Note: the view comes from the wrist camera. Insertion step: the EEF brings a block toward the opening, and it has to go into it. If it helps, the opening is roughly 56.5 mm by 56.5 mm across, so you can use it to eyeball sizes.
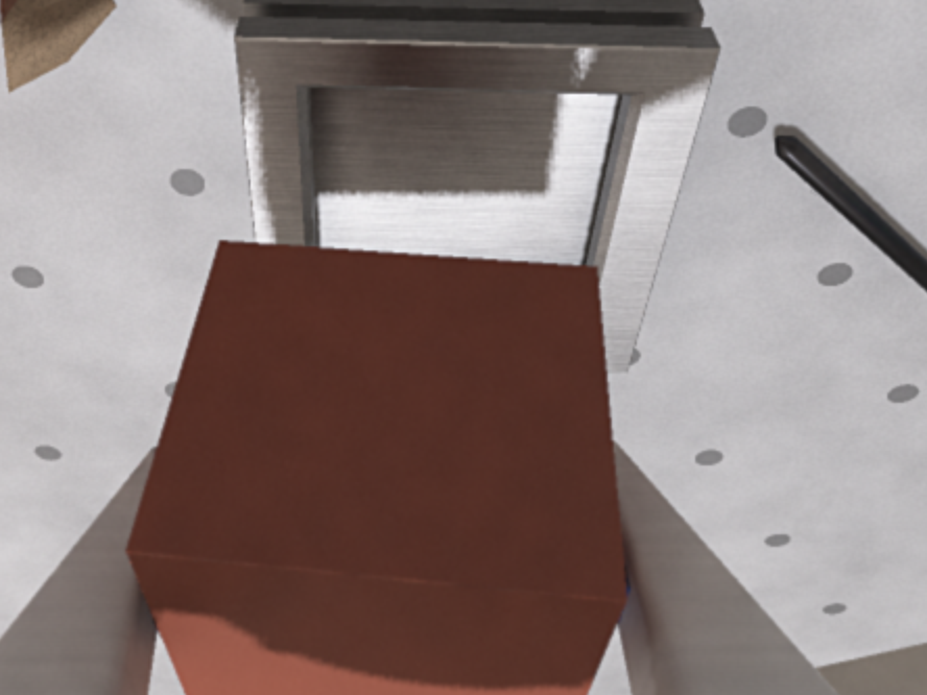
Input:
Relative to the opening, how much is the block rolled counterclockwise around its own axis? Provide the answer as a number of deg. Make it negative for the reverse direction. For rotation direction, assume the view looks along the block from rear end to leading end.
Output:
1
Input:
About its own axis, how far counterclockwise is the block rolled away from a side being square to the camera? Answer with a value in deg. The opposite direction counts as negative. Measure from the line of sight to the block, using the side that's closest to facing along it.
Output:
3
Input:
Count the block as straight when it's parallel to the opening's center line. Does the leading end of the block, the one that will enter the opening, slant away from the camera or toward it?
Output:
toward
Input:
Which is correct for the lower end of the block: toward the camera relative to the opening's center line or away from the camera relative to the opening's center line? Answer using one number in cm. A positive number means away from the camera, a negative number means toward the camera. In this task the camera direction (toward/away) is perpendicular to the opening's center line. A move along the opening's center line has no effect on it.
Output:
-0.40
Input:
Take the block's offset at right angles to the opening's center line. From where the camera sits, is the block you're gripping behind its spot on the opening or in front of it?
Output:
In front
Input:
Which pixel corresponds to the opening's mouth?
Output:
(458, 218)
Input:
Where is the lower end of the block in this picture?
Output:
(403, 365)
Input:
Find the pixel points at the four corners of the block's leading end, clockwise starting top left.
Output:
(219, 239), (597, 265), (550, 466), (255, 440)
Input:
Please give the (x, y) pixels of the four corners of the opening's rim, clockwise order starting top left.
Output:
(305, 92), (633, 100), (583, 321), (316, 313)
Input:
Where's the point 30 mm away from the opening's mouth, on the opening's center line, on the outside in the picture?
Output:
(464, 337)
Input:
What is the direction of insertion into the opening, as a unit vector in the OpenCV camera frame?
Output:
[0.04, -0.66, 0.75]
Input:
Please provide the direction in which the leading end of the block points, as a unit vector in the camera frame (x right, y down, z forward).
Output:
[0.11, -0.69, 0.71]
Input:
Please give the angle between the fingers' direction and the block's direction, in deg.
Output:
9 degrees
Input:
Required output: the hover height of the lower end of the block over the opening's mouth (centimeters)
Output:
3.91 cm
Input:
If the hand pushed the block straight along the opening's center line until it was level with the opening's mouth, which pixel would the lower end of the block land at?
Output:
(404, 203)
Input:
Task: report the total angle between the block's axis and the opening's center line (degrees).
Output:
5 degrees
